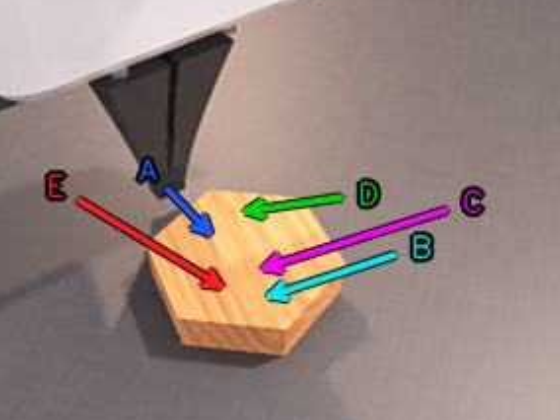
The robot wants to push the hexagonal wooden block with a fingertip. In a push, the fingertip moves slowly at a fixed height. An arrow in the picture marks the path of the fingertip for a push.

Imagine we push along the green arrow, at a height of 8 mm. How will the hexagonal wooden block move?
It slides, and turns counterclockwise by about 25° (seen from above).
